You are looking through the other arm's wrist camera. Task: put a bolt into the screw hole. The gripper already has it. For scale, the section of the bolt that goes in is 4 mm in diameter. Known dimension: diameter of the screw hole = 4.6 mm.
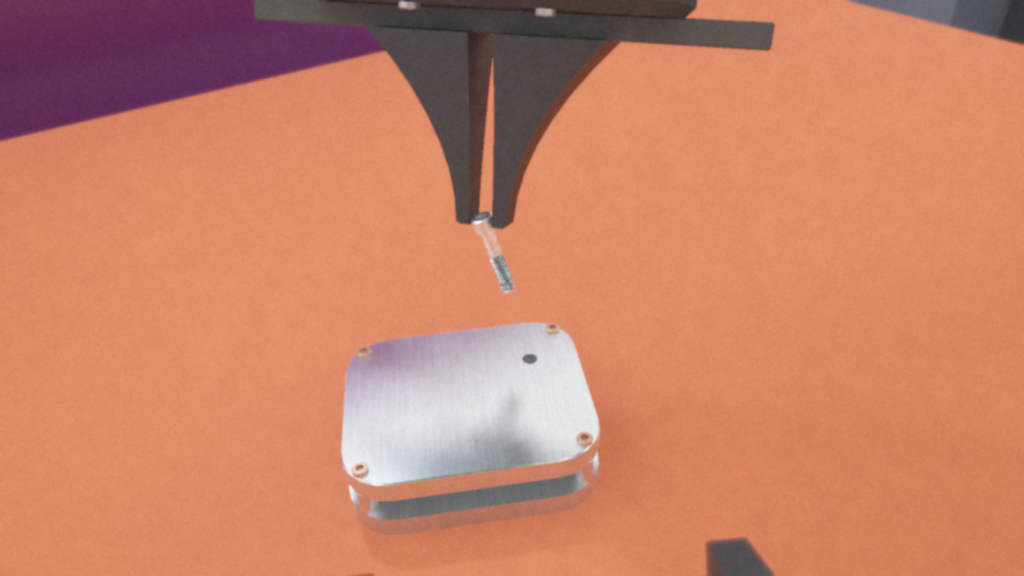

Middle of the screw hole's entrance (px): [529, 358]
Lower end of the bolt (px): [508, 288]
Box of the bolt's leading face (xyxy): [502, 284, 515, 292]
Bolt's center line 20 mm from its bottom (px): [485, 229]
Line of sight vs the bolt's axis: 60°
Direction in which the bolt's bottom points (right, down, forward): [0.31, 0.81, 0.50]
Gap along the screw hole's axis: 22 mm
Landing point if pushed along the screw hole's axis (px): [512, 345]
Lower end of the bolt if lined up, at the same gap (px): [527, 301]
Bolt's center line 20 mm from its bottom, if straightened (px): [505, 229]

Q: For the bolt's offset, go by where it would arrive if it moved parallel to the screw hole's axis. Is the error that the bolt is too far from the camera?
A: Yes

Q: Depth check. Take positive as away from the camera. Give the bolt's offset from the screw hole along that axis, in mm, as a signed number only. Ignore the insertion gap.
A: +6

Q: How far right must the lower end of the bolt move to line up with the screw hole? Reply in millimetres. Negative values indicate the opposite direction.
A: 5

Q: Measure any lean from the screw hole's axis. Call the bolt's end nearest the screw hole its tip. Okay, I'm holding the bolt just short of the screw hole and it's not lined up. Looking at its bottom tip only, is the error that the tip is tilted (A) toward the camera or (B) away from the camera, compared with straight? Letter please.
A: A

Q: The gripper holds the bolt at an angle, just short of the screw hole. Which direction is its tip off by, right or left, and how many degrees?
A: Right, 15 degrees

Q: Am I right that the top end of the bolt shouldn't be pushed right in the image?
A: No
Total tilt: 16°
